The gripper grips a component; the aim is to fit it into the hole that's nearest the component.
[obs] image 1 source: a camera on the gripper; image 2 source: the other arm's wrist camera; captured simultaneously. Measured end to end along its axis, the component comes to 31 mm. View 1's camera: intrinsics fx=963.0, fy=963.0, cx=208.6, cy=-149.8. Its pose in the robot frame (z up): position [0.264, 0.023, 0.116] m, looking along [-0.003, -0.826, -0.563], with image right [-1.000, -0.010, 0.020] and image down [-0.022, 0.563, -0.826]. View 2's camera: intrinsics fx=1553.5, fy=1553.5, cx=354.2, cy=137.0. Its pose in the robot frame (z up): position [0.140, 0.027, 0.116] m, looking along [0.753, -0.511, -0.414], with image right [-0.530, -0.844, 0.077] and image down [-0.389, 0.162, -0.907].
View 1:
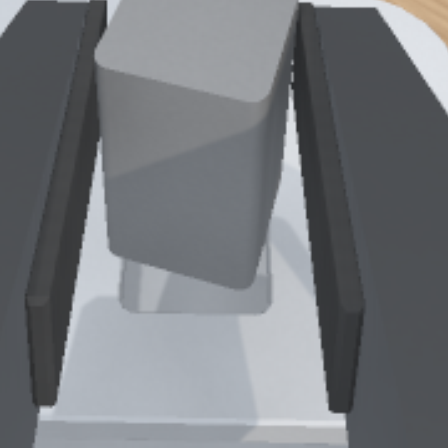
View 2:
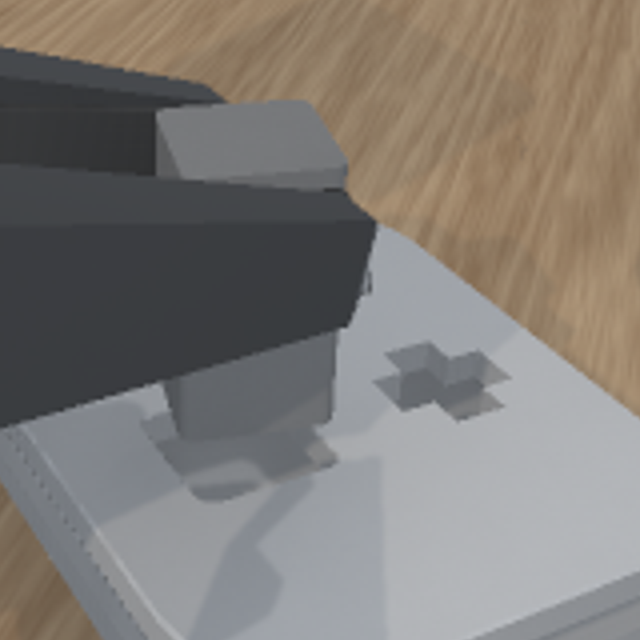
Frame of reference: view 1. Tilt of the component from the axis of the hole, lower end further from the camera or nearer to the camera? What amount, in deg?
1° further

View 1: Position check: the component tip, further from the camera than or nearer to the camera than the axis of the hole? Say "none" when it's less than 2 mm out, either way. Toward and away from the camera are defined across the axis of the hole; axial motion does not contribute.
none

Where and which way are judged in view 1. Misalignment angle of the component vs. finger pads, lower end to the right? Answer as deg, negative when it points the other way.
0

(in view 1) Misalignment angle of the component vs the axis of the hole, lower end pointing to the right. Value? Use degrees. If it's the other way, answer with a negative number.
0

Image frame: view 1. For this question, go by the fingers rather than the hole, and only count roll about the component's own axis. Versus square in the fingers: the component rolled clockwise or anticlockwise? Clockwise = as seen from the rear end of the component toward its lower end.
Clockwise

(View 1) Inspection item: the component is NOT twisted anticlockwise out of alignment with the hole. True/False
True

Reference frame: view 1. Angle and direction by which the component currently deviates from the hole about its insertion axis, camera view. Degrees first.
15° clockwise
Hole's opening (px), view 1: [196, 243]
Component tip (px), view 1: [197, 207]
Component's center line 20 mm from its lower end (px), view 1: [199, 92]
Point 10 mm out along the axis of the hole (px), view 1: [197, 190]
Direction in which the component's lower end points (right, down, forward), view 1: [-0.02, 0.81, 0.58]
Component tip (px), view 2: [241, 388]
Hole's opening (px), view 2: [238, 440]
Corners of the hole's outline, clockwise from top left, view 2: [135, 419], [268, 382], [344, 461], [205, 505]
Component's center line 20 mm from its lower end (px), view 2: [246, 228]
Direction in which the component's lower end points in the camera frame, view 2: [-0.05, 0.90, 0.42]
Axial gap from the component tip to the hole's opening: 7 mm
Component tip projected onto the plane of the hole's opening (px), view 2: [239, 440]
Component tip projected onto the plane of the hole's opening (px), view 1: [196, 242]
